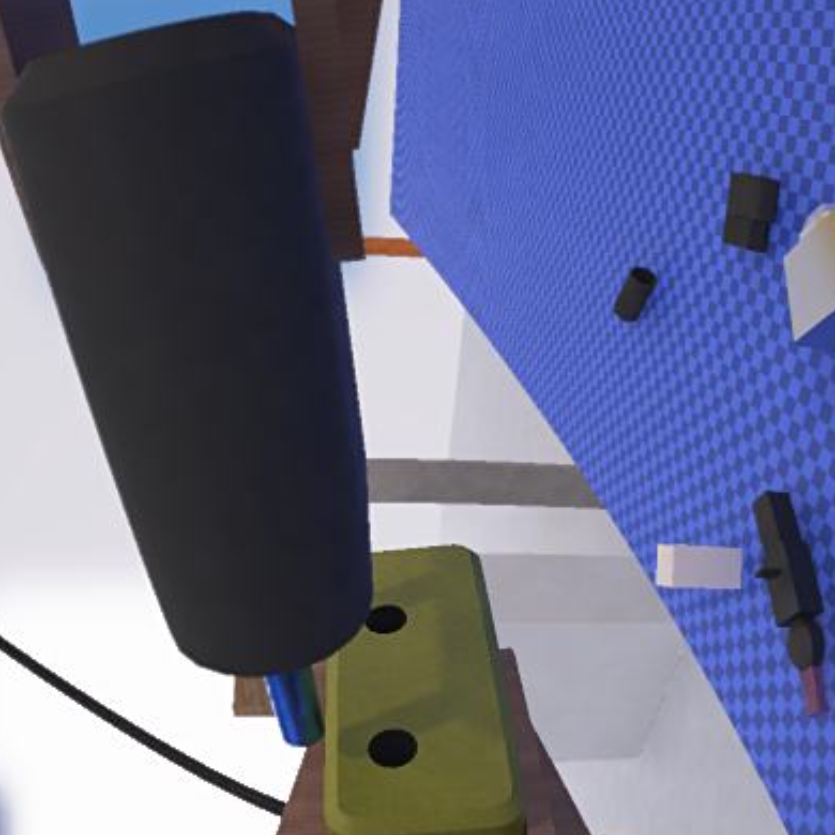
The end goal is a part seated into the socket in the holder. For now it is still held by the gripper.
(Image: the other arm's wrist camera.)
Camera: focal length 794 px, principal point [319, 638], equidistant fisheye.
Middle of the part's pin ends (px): [306, 661]
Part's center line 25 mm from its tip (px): [261, 455]
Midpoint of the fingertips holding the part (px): [221, 270]
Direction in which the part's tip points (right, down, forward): [0.14, 0.70, 0.70]
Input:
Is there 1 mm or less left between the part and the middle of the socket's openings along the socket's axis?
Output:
No
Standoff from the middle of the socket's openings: 4.4 mm
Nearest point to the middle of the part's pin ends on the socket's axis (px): [385, 649]
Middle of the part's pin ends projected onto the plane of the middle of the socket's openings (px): [312, 689]
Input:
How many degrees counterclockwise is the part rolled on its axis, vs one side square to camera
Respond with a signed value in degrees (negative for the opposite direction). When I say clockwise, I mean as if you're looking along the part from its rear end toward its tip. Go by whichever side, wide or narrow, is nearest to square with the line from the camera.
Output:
-11
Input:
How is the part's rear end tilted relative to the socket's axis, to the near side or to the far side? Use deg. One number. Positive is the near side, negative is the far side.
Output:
1
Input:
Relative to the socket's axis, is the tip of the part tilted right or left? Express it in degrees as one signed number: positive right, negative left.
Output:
0
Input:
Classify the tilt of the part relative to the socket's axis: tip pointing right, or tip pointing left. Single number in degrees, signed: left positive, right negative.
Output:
0
